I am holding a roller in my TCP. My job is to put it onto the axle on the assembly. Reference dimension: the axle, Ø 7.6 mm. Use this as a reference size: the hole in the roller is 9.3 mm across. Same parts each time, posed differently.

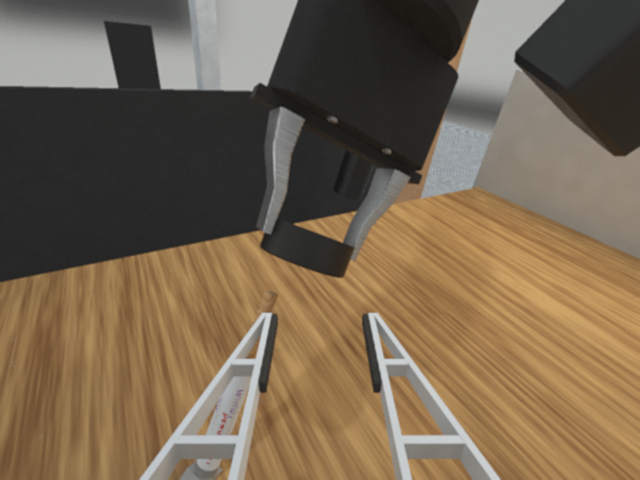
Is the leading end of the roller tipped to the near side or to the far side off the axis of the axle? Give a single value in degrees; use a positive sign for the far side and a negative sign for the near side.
-3
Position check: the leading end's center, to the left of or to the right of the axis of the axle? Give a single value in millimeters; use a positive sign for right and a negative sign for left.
9.1
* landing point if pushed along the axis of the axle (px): [286, 303]

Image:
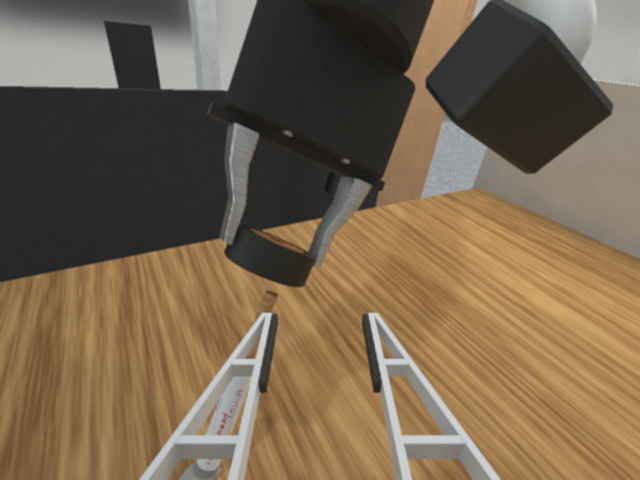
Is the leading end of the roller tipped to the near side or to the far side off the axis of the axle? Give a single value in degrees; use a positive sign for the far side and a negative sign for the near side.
-2
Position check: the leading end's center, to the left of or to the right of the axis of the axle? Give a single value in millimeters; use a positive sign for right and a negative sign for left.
-8.1
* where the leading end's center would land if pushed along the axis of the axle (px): [257, 289]

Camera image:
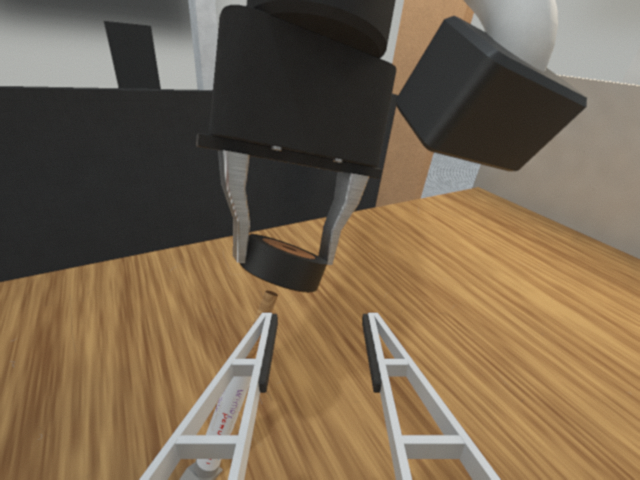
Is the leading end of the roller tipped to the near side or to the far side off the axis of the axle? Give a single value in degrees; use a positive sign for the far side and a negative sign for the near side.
0
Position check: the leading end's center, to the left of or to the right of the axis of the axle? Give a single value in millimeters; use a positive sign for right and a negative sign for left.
0.3
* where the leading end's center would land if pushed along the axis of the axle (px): [273, 290]
